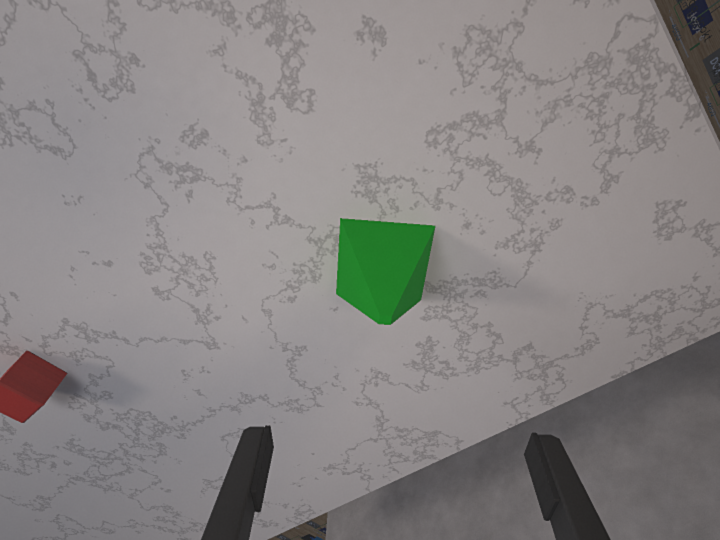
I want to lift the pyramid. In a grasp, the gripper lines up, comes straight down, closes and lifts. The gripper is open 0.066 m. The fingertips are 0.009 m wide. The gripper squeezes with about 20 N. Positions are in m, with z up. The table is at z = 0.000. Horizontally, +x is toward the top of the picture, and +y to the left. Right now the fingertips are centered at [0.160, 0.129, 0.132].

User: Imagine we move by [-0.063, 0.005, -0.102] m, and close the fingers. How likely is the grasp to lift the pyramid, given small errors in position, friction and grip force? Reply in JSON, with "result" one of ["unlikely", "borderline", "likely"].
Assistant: {"result": "unlikely"}
